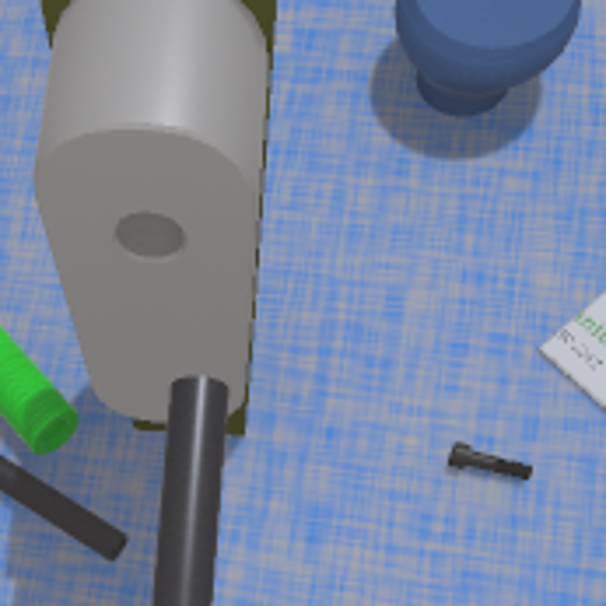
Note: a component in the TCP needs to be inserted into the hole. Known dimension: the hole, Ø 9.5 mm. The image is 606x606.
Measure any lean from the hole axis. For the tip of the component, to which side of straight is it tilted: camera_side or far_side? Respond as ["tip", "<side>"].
["tip", "camera_side"]

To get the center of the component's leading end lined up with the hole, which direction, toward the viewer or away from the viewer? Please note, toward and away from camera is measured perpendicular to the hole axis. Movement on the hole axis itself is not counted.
Toward

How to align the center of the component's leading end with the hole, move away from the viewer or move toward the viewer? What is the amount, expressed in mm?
Toward, 4 mm
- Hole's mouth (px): (149, 239)
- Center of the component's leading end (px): (199, 389)
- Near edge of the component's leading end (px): (202, 376)
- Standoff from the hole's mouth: 19 mm
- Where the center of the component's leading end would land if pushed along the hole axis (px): (211, 265)
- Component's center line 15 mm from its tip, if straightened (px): (190, 490)
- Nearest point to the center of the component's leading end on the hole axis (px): (135, 366)
